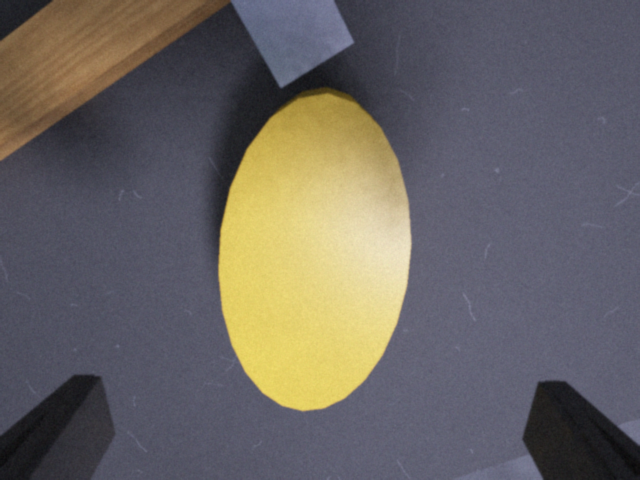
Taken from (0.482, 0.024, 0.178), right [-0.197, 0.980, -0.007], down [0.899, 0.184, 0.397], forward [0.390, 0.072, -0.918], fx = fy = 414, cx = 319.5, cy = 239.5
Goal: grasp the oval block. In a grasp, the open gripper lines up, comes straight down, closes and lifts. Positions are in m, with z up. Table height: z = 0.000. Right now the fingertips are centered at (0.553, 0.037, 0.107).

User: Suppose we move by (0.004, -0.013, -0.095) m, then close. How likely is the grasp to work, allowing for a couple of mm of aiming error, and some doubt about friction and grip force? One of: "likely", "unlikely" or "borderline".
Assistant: borderline

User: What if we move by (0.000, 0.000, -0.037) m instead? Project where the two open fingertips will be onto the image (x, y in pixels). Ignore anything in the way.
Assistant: (166, 313) and (473, 317)

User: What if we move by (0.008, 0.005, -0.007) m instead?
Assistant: (144, 410) and (523, 415)

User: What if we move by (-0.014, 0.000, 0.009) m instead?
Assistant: (88, 384) and (578, 391)

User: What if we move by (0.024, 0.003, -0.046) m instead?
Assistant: (179, 355) and (449, 359)

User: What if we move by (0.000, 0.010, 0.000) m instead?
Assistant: (152, 411) and (568, 417)
